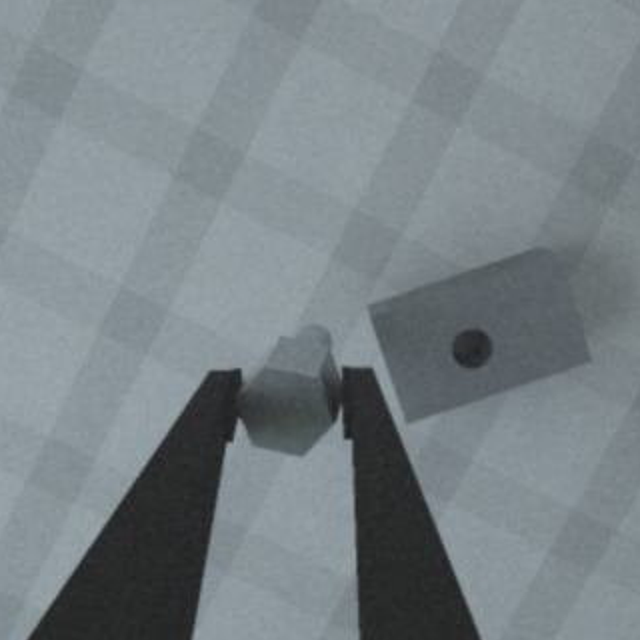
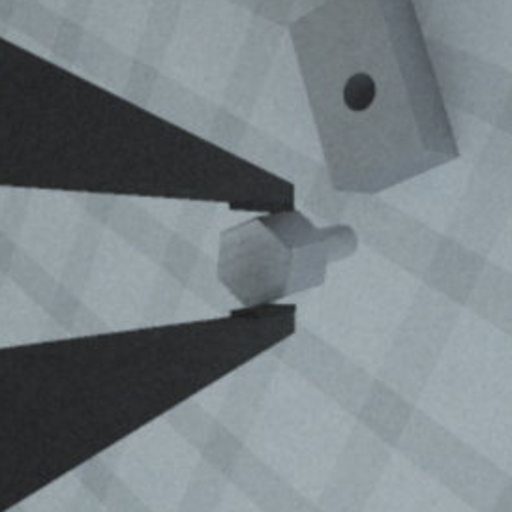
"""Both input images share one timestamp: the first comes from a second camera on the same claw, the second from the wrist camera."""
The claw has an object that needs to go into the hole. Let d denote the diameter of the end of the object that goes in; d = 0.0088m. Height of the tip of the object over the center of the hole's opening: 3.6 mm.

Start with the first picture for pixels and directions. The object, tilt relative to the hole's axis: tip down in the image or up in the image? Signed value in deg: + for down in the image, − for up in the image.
-8

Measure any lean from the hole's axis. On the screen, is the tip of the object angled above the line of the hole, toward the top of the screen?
Yes

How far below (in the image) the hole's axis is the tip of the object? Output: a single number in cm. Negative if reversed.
-0.26

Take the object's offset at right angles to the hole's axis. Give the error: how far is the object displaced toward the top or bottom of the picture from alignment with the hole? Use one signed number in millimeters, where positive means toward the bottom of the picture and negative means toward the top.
-2.6 mm

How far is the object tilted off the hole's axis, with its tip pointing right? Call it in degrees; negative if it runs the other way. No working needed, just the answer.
6

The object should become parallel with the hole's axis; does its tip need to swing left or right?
Left
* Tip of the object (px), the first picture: (313, 341)
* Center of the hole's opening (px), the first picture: (472, 348)
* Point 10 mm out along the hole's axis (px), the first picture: (479, 357)
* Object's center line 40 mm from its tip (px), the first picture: (285, 409)
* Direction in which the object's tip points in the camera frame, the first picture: [0.08, -0.27, 0.96]
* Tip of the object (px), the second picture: (341, 241)
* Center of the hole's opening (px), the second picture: (359, 92)
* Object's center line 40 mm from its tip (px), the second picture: (254, 263)
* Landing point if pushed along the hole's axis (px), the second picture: (349, 241)
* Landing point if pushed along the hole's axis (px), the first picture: (314, 339)

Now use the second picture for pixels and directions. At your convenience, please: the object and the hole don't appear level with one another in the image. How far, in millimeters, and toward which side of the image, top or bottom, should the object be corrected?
Toward the top, 37.1 mm

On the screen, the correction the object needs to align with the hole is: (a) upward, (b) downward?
(a) upward
